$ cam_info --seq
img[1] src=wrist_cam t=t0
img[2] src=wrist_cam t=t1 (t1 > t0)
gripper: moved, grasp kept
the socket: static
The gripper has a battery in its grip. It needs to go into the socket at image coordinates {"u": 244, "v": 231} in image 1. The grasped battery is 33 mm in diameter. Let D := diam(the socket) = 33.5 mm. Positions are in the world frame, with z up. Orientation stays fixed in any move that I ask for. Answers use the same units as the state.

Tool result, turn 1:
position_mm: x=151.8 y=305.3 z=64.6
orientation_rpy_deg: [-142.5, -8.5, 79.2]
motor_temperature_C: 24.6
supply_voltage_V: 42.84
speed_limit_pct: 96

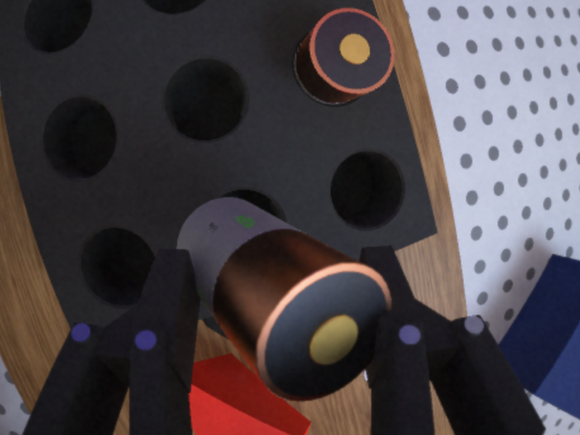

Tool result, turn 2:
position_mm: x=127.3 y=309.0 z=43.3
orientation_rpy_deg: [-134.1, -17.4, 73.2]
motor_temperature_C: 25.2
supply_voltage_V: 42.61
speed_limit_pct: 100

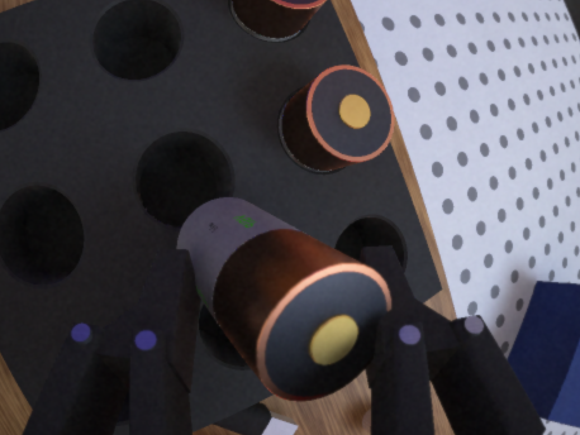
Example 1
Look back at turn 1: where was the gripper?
x=151.8 y=305.3 z=64.6
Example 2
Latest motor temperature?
25.2 C
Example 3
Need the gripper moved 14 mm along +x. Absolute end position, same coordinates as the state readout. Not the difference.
x=141.3 y=309.0 z=43.3
